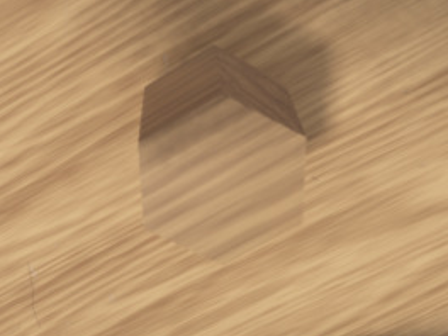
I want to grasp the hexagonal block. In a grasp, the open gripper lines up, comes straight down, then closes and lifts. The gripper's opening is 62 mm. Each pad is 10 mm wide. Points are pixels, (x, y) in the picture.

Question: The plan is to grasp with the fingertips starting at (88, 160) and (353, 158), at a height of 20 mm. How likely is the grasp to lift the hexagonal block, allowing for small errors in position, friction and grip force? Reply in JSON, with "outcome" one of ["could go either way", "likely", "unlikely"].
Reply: {"outcome": "likely"}
